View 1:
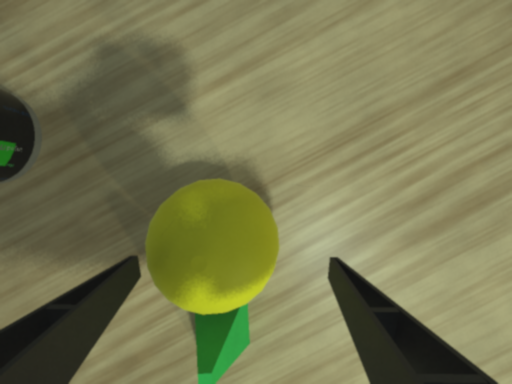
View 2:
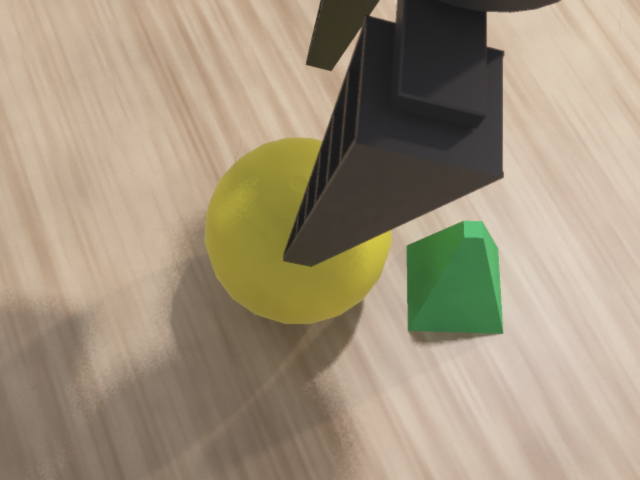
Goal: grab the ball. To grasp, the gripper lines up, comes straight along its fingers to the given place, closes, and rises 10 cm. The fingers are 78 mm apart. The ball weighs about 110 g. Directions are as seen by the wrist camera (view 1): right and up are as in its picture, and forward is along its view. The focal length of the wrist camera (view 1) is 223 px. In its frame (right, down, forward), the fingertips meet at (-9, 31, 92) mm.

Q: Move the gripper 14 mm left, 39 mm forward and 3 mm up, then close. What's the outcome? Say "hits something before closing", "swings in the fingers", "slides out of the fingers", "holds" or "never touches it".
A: holds

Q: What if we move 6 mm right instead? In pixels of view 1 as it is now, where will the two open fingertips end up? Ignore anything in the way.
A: (154, 266) and (343, 267)

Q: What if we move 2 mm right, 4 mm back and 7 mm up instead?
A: (139, 251) and (337, 252)

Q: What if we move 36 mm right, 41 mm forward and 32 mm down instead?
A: (236, 296) and (366, 297)

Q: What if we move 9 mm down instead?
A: (139, 286) and (328, 288)

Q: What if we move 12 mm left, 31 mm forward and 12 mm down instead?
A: (147, 269) and (288, 270)

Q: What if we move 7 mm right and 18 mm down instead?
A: (157, 309) and (346, 310)

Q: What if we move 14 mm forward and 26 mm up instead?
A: (155, 202) and (318, 203)

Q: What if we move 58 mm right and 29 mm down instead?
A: (278, 335) and (468, 337)
